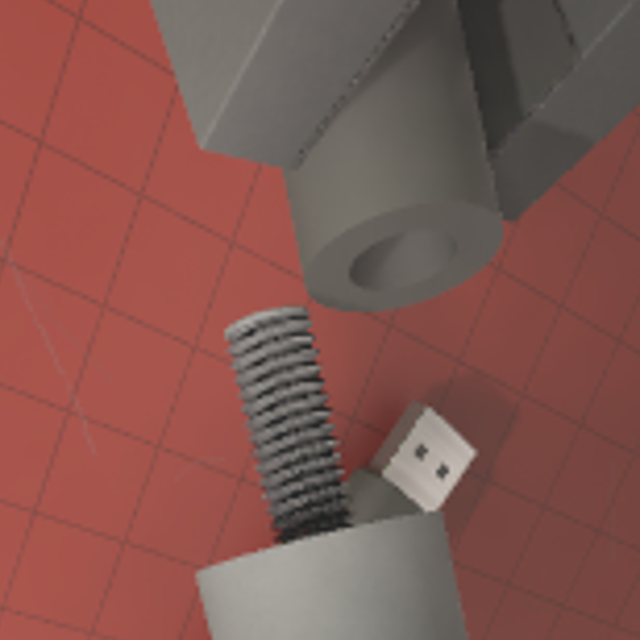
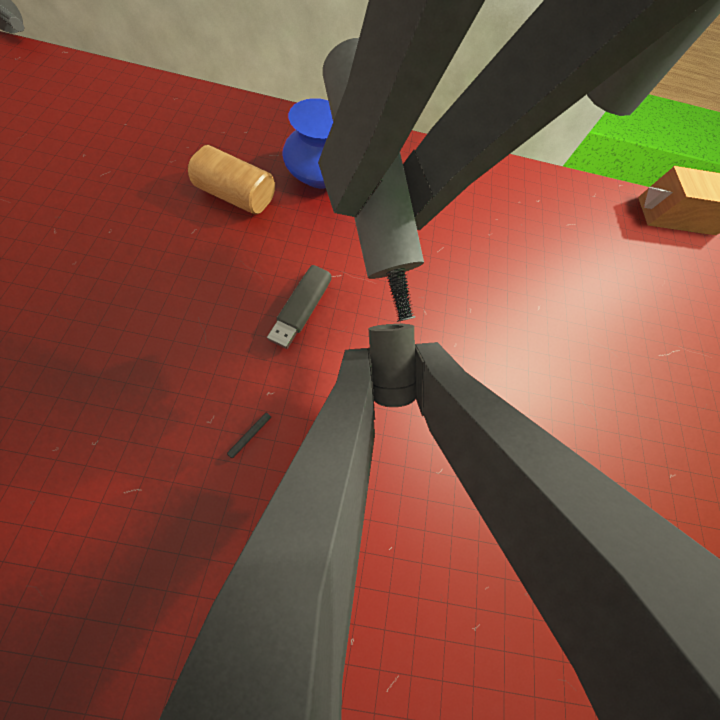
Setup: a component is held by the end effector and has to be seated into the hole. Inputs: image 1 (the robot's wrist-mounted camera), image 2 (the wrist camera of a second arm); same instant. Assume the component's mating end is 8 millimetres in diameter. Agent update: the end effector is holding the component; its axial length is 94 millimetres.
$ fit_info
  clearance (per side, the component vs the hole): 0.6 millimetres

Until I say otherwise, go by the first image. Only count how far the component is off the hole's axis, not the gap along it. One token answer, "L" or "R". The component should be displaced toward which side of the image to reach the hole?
R
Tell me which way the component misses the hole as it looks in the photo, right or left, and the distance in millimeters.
Left, 12.3 millimeters
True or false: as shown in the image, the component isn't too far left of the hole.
False
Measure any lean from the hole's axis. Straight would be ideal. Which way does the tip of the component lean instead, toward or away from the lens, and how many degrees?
Toward the lens, 12°
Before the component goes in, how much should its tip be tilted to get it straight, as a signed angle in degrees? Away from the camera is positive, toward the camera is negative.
+12°
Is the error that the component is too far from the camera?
Yes
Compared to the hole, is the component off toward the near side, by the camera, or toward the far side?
Toward the far side, 2.4 mm.
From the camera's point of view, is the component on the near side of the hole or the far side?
The far side.
